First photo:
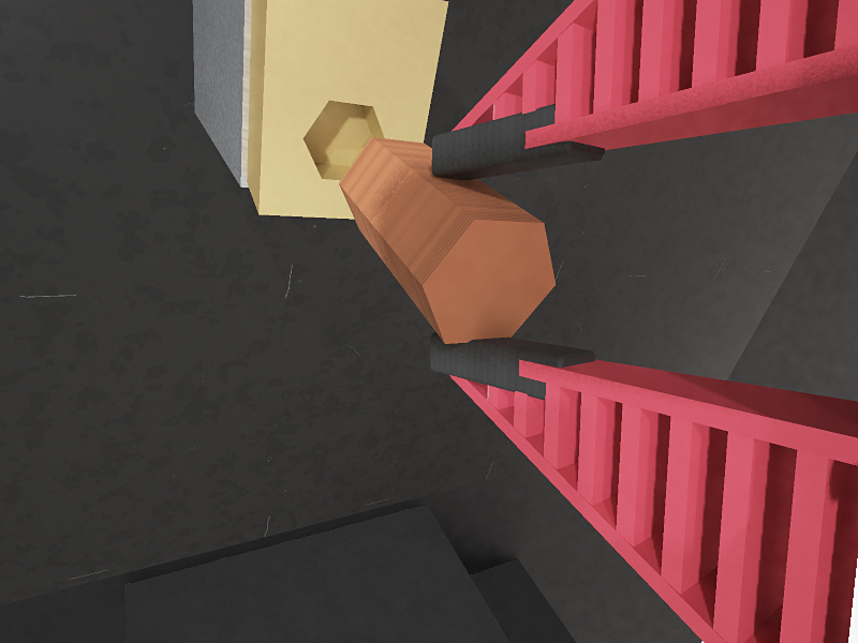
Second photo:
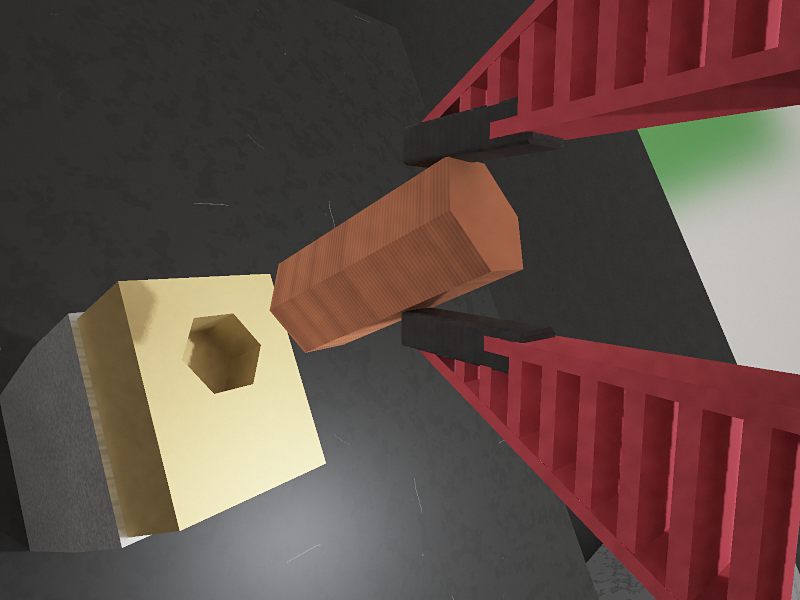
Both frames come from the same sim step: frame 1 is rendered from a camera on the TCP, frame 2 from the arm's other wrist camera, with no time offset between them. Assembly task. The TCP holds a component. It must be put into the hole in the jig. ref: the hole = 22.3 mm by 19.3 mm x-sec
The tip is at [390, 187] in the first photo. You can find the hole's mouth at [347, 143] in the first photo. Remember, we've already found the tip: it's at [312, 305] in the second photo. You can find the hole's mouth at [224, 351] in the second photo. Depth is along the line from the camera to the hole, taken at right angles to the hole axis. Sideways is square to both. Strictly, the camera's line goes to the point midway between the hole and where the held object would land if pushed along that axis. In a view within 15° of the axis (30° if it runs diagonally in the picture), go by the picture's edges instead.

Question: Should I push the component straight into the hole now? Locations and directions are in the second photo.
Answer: Yes. It's lined up and straight, so guide it straight in.
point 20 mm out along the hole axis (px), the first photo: [369, 165]
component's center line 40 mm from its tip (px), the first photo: [479, 272]
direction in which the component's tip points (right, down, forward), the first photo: [-0.38, -0.51, 0.77]
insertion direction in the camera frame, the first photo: [-0.38, -0.51, 0.77]
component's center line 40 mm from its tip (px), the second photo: [466, 224]
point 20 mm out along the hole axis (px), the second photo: [269, 327]
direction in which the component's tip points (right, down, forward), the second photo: [-0.73, 0.33, 0.60]
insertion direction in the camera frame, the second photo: [-0.73, 0.34, 0.60]
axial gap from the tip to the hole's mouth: 35 mm
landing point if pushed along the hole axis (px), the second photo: [224, 351]
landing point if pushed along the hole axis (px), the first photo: [346, 143]
